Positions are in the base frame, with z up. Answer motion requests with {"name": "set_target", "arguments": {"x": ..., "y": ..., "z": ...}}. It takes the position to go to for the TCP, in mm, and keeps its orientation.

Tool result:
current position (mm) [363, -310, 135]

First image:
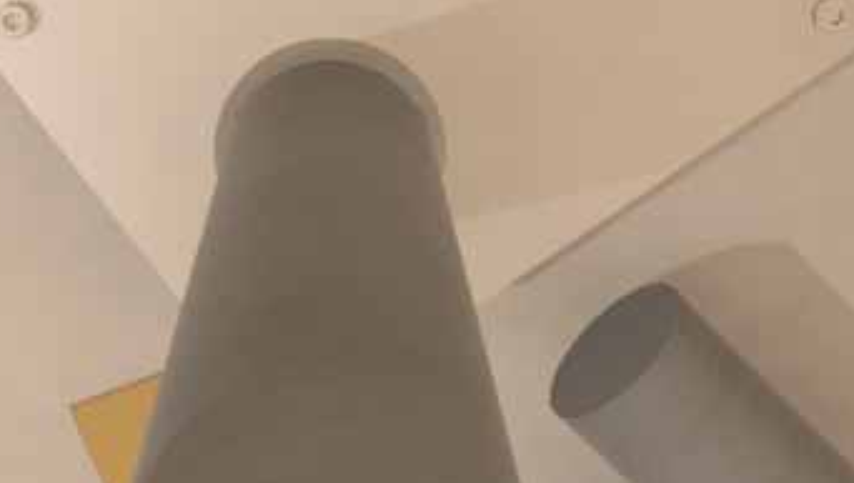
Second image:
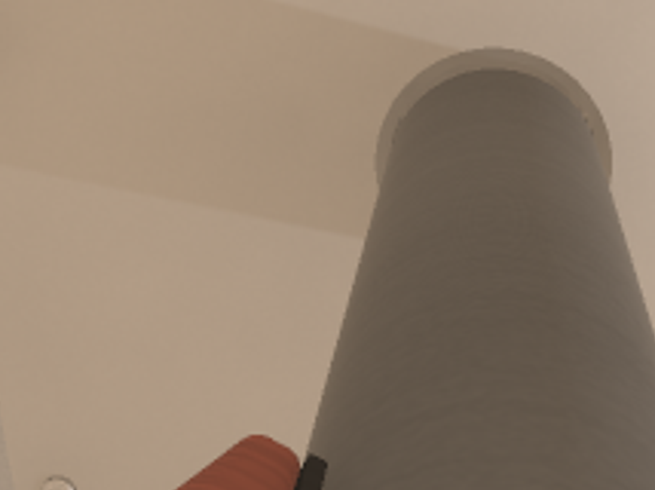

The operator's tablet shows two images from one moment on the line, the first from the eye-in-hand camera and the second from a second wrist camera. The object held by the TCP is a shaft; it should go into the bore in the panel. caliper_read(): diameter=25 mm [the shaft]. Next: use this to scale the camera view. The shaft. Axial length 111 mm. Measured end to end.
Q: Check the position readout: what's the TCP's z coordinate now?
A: 135

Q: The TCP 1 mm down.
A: {"name": "set_target", "arguments": {"x": 363, "y": -310, "z": 134}}
